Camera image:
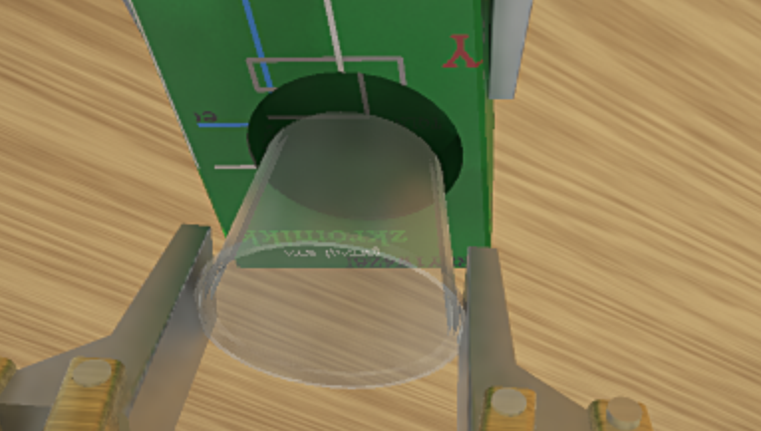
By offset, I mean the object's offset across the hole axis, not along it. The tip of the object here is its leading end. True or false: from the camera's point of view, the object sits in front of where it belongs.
False
